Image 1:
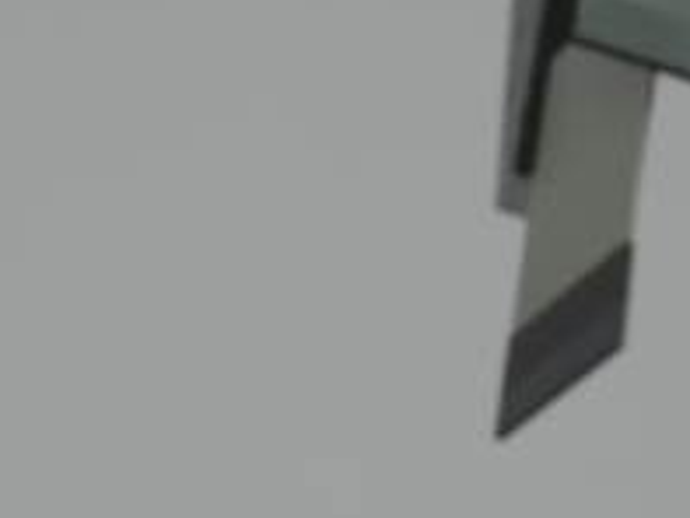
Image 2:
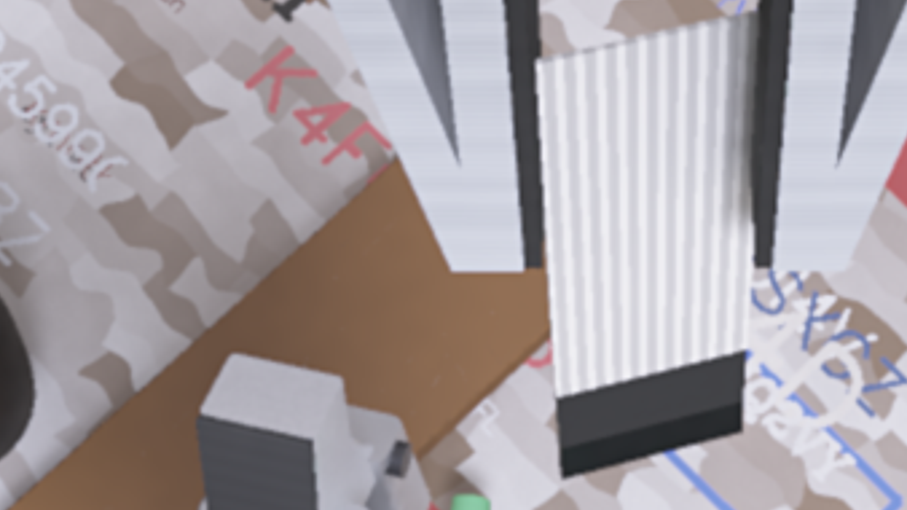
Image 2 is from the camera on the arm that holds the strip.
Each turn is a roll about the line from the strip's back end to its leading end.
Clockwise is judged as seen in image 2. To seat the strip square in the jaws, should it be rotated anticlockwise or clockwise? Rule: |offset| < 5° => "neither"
clockwise
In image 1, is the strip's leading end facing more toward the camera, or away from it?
toward
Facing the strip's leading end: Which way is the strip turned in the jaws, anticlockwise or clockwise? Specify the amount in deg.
18.0° clockwise
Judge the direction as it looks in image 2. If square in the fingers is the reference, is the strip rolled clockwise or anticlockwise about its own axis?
anticlockwise
